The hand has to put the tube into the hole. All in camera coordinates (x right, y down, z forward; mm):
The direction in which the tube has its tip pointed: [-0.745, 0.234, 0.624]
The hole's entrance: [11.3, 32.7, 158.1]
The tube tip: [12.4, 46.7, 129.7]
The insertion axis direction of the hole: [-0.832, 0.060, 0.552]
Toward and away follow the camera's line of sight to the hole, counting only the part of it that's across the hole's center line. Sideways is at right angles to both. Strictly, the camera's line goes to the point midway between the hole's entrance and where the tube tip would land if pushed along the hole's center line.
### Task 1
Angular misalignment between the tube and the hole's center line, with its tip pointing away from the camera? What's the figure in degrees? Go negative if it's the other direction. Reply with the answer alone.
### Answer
9

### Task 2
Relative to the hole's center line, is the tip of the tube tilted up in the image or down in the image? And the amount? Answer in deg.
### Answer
8 deg down

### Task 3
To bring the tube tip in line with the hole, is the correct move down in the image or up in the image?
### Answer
Up

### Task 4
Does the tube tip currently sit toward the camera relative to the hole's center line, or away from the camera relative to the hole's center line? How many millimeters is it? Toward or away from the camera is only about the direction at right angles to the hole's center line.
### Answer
18.1 mm toward
